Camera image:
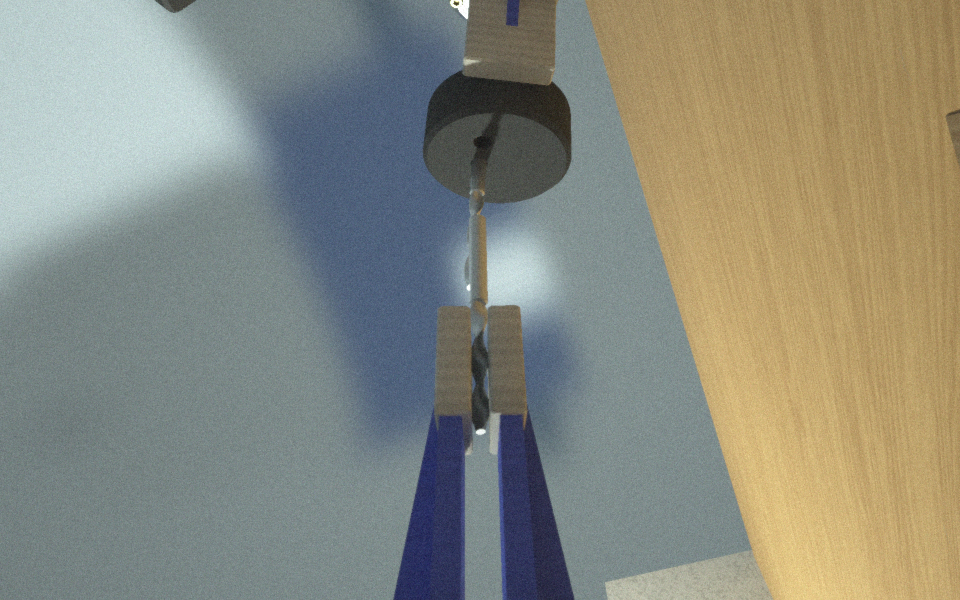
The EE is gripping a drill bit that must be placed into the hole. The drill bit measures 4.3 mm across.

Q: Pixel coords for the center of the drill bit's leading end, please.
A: [477, 218]
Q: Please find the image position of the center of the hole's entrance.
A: [482, 142]
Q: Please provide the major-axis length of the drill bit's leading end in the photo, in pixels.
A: 14 px
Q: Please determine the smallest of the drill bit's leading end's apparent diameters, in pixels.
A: 8 px
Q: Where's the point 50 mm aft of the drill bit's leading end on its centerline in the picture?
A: [480, 415]
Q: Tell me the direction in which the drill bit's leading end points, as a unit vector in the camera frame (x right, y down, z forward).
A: [-0.02, -0.89, 0.46]
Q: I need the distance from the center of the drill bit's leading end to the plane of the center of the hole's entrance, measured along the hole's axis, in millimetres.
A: 27.5 mm
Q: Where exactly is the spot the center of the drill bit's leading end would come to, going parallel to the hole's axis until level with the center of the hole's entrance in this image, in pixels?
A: [483, 132]
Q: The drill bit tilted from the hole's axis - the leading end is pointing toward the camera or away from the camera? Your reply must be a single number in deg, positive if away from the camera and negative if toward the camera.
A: 3
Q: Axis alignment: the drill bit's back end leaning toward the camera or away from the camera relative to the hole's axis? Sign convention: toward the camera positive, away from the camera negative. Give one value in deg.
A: 3
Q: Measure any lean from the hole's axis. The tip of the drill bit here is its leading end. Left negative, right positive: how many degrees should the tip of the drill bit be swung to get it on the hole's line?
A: 4°
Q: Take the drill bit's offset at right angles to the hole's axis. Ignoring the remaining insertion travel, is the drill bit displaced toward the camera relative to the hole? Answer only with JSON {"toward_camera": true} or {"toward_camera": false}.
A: {"toward_camera": true}
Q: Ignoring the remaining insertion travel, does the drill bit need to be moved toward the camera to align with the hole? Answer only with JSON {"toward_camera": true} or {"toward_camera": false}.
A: {"toward_camera": false}
